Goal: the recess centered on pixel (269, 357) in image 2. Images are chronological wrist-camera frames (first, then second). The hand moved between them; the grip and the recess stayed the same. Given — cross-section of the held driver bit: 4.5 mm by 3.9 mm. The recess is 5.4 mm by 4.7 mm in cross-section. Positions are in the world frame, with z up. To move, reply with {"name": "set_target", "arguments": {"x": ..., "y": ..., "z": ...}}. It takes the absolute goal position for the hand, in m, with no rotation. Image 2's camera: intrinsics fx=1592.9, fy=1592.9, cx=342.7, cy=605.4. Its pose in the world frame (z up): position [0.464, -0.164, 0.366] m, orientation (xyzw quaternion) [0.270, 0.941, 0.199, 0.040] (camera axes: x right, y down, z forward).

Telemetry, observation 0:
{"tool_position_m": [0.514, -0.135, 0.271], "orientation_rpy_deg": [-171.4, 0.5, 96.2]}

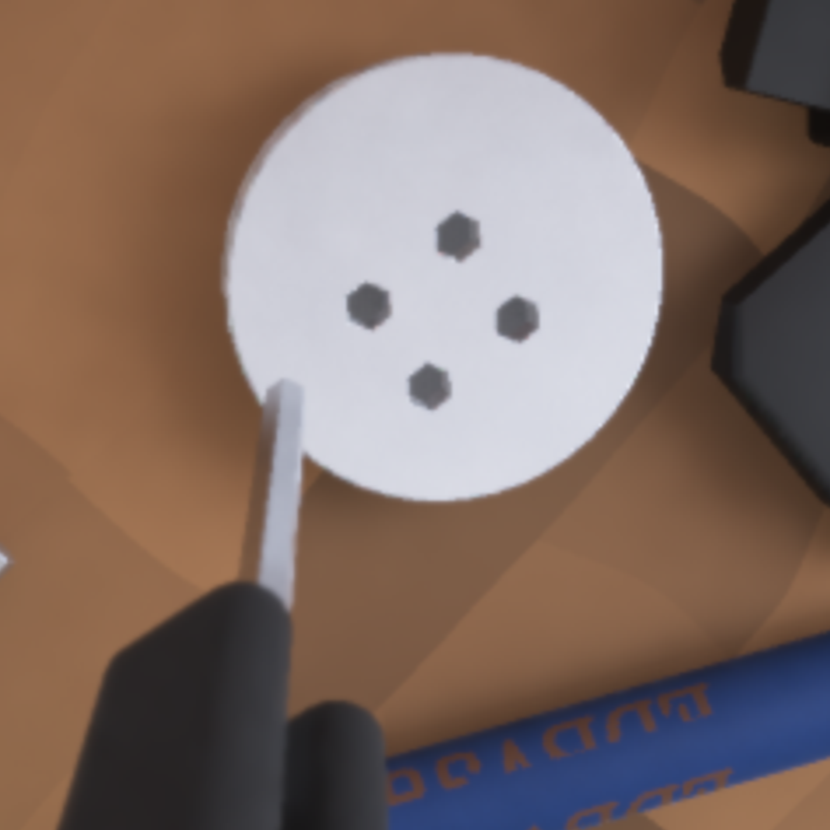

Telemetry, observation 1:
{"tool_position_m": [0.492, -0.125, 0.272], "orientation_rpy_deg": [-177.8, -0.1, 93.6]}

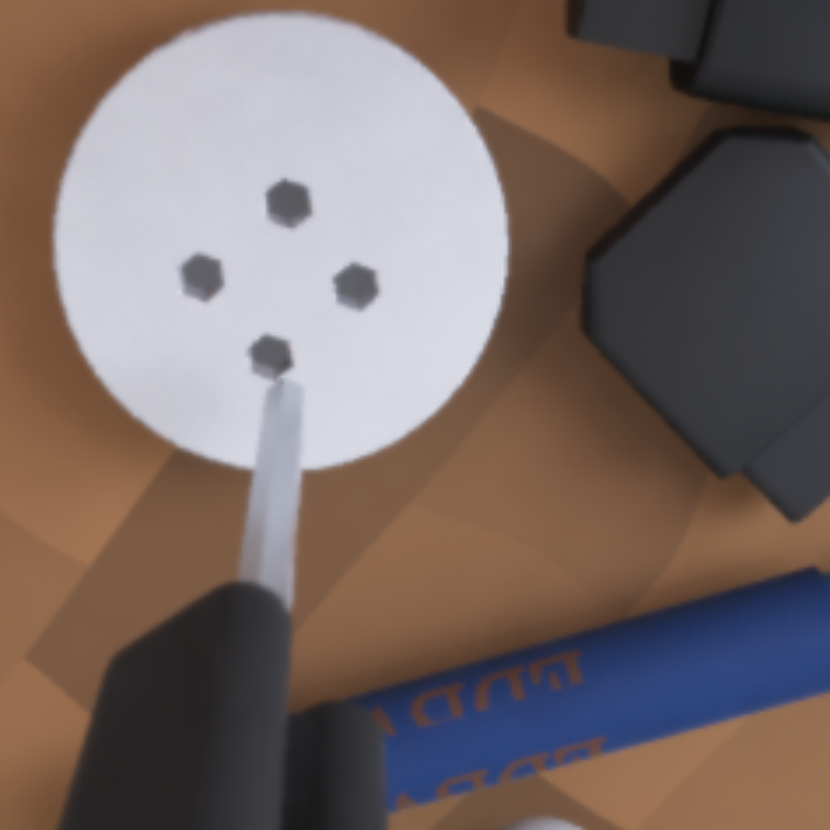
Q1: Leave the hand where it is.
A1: {"name": "set_target", "arguments": {"x": 0.492, "y": -0.125, "z": 0.272}}
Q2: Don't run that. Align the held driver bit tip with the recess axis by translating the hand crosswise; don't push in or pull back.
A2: {"name": "set_target", "arguments": {"x": 0.492, "y": -0.128, "z": 0.272}}
